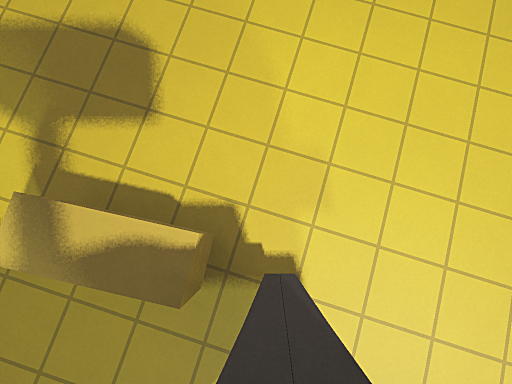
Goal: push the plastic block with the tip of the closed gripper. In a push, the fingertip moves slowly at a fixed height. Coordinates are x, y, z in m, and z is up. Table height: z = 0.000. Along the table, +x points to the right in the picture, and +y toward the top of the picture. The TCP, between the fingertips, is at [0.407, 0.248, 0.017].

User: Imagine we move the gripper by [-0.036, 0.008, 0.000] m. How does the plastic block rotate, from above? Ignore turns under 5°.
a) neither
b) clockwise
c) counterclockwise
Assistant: a

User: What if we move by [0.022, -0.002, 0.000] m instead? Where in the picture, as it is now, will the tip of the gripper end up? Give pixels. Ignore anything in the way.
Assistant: [332, 286]

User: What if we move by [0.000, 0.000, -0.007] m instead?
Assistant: [277, 280]

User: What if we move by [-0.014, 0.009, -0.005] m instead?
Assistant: [245, 260]
